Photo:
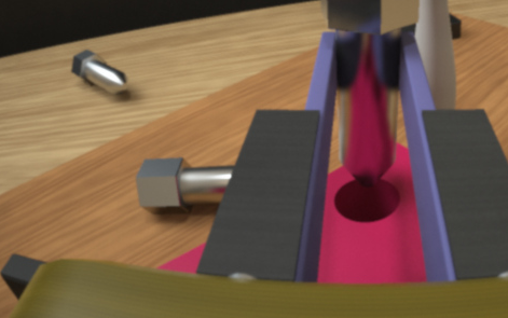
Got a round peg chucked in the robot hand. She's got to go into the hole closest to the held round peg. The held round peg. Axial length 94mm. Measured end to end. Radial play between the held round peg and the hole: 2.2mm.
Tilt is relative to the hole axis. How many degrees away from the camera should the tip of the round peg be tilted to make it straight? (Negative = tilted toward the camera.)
1.7°

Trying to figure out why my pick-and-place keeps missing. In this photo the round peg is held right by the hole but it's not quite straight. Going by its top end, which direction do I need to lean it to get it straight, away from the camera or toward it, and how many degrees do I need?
Toward the camera, 1.7°

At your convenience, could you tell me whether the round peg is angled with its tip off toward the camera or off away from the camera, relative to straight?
Toward

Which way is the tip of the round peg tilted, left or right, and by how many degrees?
Left, 3.8 degrees

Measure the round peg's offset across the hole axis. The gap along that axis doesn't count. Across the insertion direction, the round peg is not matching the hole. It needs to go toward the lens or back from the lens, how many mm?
Toward the lens, 5.6 mm.

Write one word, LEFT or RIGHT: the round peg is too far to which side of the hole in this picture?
RIGHT

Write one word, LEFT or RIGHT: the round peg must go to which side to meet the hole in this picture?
LEFT
